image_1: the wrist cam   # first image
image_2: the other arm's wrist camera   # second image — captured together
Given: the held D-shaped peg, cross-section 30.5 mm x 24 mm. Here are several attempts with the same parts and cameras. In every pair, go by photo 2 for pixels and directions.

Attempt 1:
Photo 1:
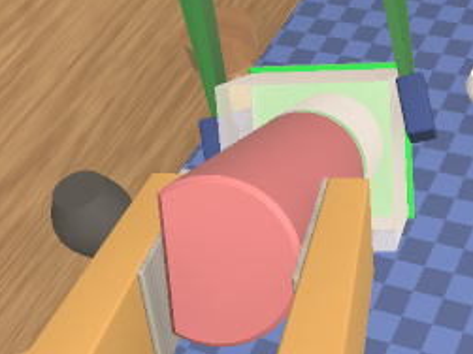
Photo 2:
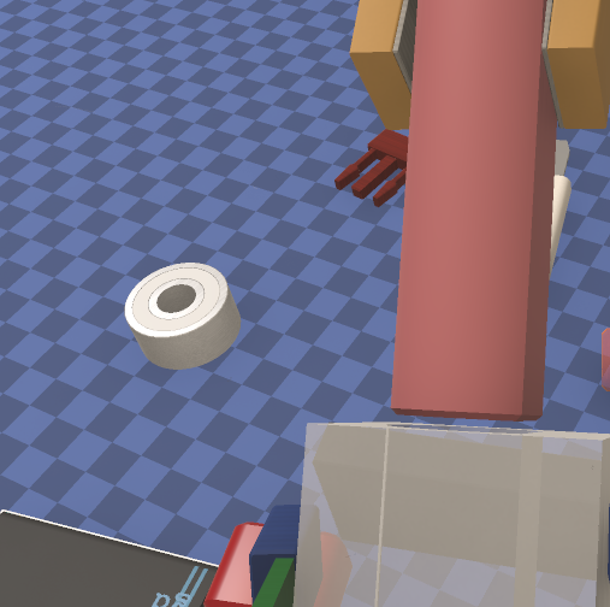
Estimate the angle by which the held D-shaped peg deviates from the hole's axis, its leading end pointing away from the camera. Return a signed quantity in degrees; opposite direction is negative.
0
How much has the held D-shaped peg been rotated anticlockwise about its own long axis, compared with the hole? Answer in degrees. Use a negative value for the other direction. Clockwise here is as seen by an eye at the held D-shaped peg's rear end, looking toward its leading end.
0
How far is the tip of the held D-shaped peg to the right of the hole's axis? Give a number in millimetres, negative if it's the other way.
0.1
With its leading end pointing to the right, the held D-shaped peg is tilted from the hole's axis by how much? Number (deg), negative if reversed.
0
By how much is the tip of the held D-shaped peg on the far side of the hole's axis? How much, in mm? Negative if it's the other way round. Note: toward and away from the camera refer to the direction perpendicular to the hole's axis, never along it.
-0.2
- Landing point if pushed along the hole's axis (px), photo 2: (480, 429)

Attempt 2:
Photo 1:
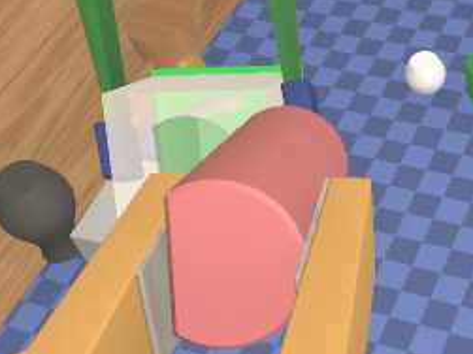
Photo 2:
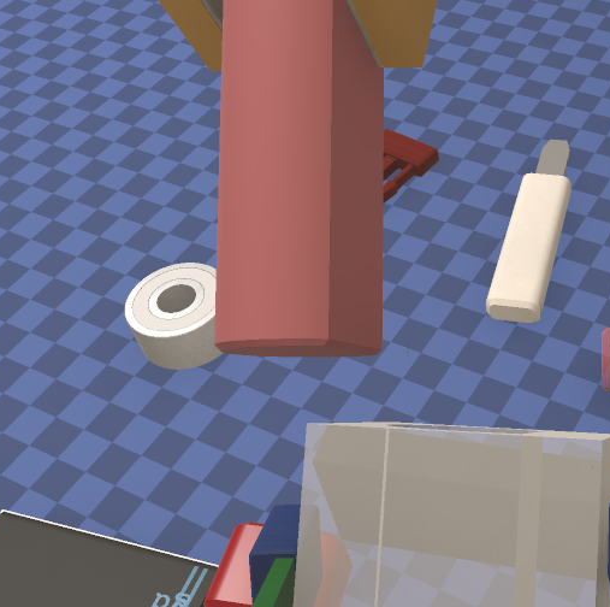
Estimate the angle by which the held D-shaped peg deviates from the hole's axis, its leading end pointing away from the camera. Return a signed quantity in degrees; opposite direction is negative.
-1
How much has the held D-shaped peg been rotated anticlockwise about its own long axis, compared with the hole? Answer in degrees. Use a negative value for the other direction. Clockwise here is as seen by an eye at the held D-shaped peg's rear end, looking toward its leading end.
-3
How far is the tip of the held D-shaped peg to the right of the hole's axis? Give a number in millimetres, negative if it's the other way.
-29.5
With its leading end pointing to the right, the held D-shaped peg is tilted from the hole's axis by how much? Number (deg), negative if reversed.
3
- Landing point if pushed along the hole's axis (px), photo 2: (303, 420)

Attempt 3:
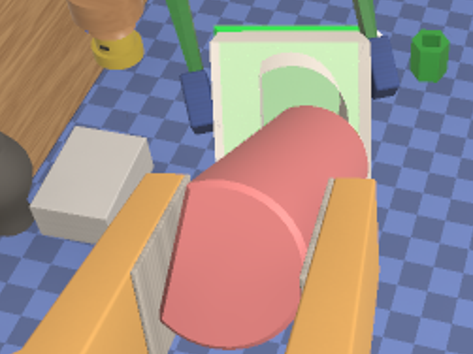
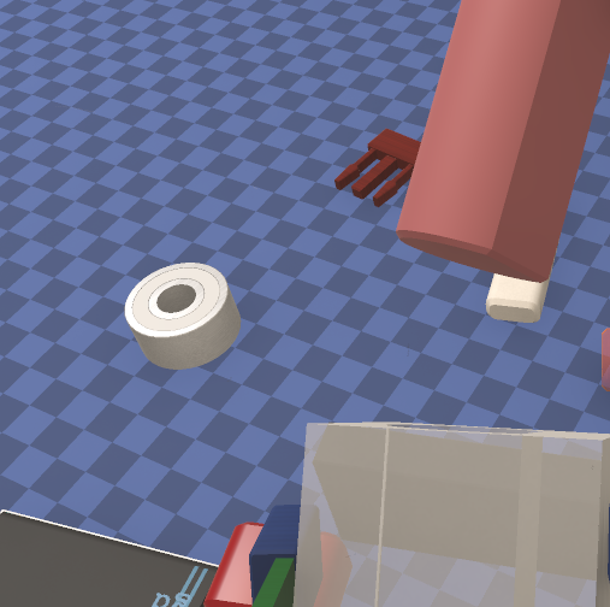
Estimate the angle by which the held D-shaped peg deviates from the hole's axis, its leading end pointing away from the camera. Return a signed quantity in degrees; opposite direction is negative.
3
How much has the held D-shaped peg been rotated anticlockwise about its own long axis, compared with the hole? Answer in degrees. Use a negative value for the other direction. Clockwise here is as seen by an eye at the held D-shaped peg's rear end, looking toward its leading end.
-15
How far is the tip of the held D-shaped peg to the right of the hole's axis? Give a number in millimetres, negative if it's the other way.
-2.1
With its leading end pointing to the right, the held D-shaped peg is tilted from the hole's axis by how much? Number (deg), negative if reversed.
-12
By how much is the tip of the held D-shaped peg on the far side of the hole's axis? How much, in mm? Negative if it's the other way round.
6.5
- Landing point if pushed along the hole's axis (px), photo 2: (467, 428)
